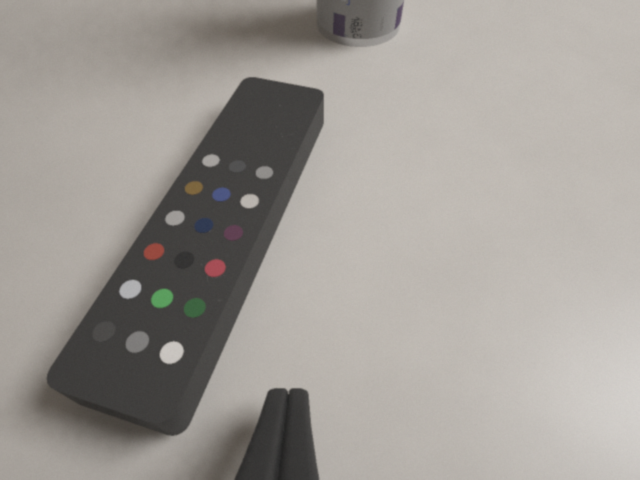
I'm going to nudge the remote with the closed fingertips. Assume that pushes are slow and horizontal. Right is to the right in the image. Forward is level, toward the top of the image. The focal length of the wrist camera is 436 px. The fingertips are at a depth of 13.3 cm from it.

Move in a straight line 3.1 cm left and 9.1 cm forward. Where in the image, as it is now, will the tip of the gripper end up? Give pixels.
[225, 175]

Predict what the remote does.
It slides along with almost no turn.

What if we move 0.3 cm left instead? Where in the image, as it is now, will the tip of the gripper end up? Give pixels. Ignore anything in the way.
[279, 394]
